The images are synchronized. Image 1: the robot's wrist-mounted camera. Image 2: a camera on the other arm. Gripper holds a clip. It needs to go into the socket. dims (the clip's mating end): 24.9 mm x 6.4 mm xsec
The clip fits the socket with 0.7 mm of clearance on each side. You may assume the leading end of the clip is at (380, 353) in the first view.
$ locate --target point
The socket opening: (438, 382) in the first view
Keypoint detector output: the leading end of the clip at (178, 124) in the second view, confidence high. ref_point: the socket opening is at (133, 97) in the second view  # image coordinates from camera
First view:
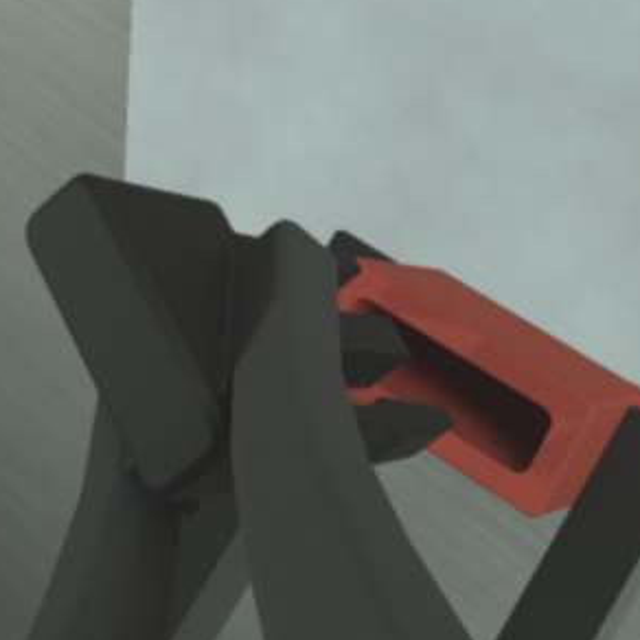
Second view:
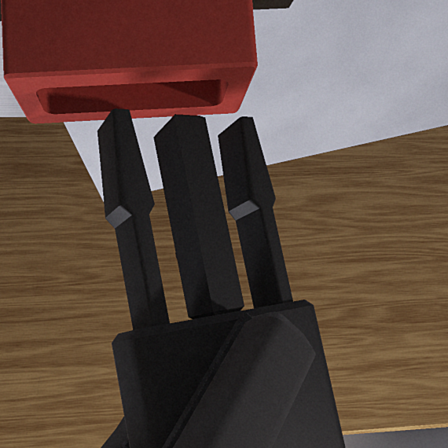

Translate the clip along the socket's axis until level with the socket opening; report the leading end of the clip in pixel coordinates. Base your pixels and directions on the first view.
(393, 353)
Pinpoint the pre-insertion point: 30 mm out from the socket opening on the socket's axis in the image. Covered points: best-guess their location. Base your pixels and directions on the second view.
(146, 309)
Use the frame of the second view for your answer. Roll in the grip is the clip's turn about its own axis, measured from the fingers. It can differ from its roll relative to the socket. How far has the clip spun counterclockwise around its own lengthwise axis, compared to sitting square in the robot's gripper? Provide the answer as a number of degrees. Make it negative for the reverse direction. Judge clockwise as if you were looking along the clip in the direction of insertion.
0
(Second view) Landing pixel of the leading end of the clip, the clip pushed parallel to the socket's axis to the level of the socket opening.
(176, 95)
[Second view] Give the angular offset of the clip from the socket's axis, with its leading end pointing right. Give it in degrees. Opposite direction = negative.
-7
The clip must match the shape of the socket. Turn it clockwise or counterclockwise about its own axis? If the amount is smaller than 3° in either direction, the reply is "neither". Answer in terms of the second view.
counterclockwise
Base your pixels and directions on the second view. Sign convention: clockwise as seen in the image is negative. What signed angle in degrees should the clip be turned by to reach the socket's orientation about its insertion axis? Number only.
25
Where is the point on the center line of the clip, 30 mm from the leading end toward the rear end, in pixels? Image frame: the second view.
(220, 334)
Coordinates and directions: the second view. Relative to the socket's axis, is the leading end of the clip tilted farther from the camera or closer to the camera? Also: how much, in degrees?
farther, 1°
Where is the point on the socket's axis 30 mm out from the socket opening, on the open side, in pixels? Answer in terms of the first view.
(336, 388)
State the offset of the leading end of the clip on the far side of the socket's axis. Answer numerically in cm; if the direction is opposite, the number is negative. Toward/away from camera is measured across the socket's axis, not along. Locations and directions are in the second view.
+0.04
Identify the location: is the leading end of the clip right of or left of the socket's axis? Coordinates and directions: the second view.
right
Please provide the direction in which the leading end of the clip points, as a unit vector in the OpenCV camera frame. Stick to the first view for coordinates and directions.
[0.50, 0.22, 0.84]
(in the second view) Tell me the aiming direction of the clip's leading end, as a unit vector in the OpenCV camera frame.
[-0.18, -0.98, 0.11]
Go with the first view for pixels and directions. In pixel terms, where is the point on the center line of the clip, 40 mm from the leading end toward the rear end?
(175, 334)
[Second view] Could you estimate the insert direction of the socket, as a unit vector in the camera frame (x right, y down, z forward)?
[-0.06, -0.99, 0.09]
